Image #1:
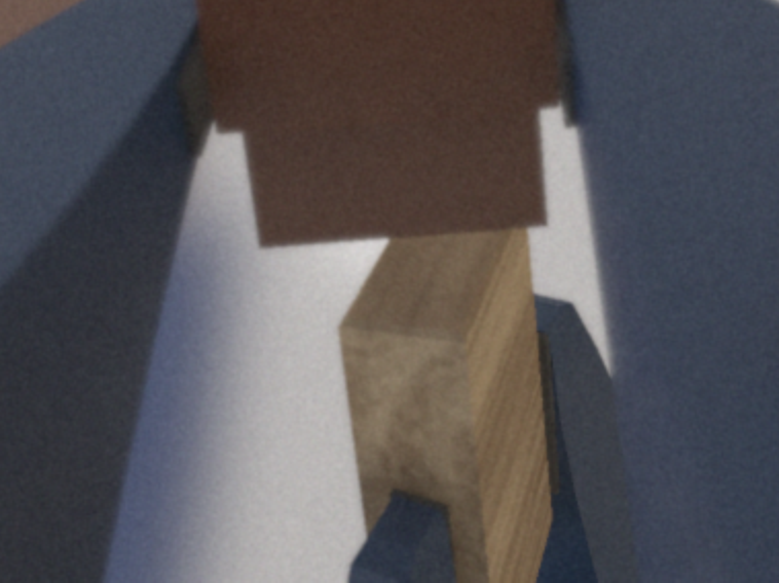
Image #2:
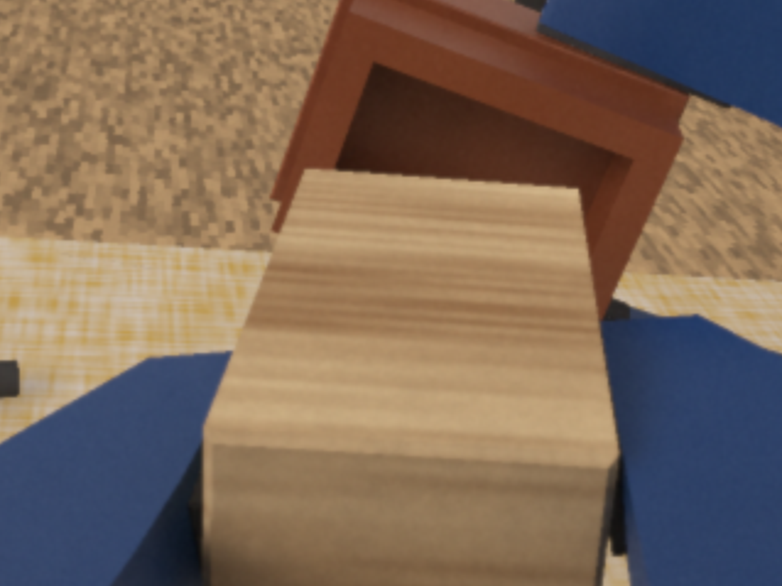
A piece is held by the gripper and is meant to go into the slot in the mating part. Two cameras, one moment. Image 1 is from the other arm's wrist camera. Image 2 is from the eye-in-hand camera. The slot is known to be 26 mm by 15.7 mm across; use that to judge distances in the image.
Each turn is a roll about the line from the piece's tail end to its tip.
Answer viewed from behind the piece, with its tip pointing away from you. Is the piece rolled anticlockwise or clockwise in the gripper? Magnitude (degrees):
9° clockwise
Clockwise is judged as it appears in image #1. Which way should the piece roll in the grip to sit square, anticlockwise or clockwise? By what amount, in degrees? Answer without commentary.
9° clockwise
